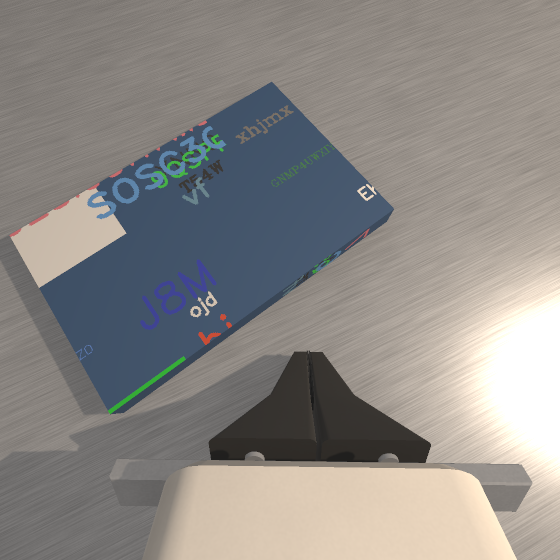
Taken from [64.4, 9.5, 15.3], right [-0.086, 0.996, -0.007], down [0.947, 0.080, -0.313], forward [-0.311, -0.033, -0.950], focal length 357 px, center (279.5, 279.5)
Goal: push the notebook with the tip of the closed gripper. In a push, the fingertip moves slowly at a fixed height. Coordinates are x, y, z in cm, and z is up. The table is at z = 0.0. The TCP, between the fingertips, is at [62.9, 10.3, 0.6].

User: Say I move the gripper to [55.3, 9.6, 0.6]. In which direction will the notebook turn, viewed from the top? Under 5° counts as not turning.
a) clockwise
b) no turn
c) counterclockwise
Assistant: c

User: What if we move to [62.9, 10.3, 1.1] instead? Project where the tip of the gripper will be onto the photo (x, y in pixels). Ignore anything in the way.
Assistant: [308, 359]

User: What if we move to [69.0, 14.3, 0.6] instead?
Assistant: [411, 548]

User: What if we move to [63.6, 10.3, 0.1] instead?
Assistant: [305, 379]

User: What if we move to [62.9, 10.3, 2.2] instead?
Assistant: [310, 356]
